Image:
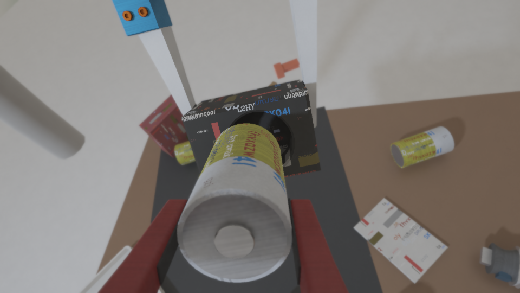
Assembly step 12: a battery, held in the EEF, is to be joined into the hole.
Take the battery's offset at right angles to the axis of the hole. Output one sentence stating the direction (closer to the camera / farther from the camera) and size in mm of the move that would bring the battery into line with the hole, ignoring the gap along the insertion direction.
Move it 3.7 mm closer to the camera.
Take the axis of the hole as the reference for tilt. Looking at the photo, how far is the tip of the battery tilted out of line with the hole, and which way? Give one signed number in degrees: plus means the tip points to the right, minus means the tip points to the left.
-2°
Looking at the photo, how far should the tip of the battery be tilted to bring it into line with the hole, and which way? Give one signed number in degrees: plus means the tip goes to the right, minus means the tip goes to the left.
2°
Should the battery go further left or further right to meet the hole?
right
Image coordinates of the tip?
x=246, y=155
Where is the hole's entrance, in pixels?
x=259, y=144
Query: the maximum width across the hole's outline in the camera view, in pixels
66 px
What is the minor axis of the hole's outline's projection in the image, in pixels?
62 px
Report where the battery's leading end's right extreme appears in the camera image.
x=280, y=161
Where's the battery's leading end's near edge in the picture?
x=252, y=123
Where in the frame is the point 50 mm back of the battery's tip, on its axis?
x=238, y=217
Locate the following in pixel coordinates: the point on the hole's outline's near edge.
x=266, y=112
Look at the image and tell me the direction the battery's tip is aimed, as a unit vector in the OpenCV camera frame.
[0.00, -0.38, 0.93]
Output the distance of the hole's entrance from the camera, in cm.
14.3 cm
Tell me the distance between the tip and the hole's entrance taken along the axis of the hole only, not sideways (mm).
9.1 mm
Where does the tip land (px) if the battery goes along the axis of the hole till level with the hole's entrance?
x=248, y=149
